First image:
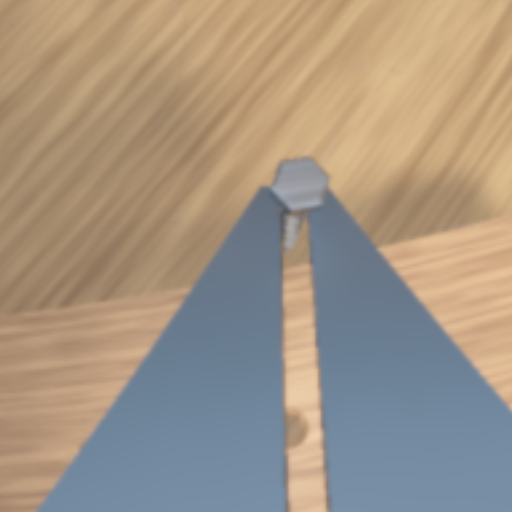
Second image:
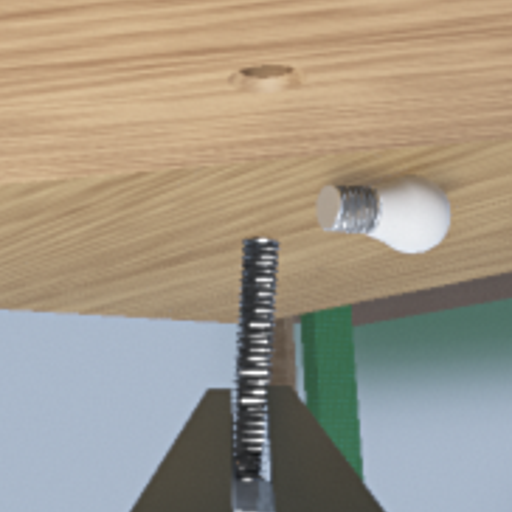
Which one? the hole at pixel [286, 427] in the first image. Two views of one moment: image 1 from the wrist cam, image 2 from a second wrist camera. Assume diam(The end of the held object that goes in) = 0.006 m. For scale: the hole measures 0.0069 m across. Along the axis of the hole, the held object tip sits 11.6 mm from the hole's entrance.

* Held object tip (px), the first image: (282, 239)
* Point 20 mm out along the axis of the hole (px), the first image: (284, 424)
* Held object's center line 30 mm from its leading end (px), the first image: (295, 197)
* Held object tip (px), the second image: (261, 240)
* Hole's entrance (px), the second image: (267, 79)
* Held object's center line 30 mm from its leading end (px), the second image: (248, 445)
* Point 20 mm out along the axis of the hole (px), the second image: (275, 241)
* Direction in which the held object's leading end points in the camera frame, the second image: [0.07, -0.94, 0.34]
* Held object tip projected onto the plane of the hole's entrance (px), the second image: (257, 168)
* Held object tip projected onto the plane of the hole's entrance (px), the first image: (283, 252)

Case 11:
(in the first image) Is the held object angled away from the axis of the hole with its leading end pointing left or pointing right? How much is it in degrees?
Left, 6°

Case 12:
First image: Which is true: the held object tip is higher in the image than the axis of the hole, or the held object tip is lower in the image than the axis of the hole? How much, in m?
Higher, 0.0407 m

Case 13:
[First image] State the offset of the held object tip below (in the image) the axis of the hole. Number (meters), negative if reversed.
-0.0407

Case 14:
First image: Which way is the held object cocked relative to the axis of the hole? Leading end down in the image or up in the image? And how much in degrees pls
0°
